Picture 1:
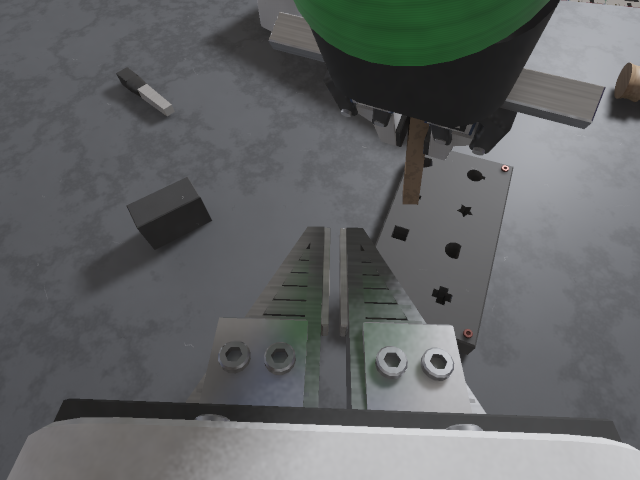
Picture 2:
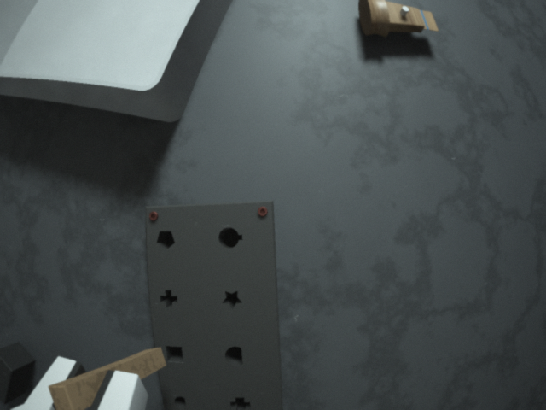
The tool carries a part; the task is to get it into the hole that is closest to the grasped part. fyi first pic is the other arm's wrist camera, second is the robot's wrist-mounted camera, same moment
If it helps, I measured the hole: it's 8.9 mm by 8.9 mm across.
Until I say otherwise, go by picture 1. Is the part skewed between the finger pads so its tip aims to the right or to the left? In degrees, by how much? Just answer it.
7° right
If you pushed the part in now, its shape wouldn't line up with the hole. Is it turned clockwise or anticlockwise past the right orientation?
It's turned anticlockwise past it.
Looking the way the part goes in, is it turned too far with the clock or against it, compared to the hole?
Against it
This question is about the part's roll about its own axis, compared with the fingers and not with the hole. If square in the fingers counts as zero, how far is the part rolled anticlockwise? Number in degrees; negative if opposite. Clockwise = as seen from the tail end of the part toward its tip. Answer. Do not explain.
18
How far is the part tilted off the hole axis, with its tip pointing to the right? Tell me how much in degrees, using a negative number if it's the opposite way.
6
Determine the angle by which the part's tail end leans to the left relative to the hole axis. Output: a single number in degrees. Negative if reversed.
6
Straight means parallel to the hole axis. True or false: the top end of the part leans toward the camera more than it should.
False
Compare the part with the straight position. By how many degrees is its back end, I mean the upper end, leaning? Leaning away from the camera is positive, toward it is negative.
+7°
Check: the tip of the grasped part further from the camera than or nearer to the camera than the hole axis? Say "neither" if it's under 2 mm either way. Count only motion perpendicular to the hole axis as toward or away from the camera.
further
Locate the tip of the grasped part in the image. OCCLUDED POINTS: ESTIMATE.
[410, 199]
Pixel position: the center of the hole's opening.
[400, 233]
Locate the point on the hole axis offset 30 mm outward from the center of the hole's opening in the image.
[408, 204]
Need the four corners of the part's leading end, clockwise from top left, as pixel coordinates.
[403, 194], [416, 195], [417, 204], [403, 204]
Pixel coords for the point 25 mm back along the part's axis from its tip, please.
[413, 165]
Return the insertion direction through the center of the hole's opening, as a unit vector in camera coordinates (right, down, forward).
[0.04, 0.51, 0.86]
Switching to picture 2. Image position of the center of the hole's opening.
[174, 354]
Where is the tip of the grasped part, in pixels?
[156, 357]
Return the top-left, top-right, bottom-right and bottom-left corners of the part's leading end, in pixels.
[147, 350], [160, 348], [165, 363], [152, 366]
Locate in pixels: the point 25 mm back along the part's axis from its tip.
[126, 371]
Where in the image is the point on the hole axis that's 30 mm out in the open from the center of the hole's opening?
[154, 377]
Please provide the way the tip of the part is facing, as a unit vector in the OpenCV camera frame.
[0.12, 0.22, 0.97]
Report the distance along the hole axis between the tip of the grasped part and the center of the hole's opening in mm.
24.3 mm
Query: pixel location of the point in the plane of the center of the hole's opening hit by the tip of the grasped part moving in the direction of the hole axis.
[172, 340]
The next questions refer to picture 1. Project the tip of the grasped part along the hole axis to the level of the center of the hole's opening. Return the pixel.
[403, 223]
